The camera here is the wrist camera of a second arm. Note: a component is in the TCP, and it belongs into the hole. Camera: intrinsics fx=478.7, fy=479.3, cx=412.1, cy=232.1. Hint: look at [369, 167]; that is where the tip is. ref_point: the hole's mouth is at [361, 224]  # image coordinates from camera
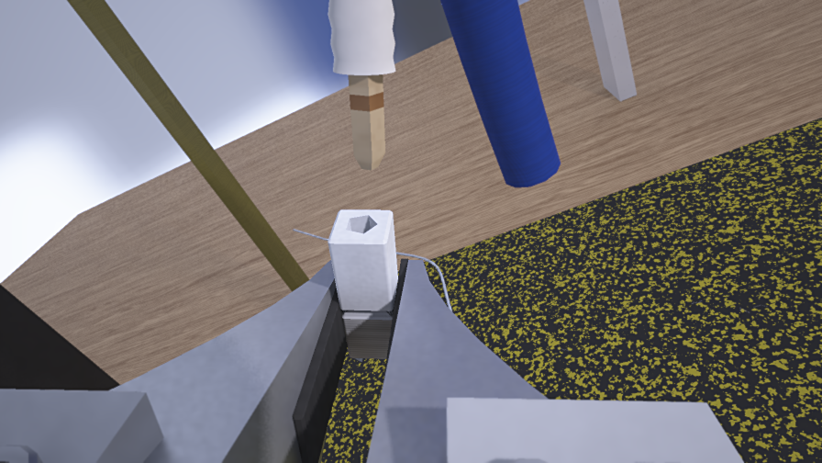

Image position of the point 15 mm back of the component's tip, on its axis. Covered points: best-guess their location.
[362, 30]
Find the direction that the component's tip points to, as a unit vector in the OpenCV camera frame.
[0.00, 0.86, 0.51]
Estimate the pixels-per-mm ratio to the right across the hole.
7.8
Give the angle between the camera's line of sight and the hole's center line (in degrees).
55°
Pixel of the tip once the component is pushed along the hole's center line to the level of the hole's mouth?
[375, 223]
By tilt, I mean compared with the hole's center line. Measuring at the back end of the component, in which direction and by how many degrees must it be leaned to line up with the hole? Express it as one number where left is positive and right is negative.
+3°
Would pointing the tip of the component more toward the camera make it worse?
Yes
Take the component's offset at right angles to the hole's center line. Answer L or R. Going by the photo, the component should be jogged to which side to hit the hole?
L
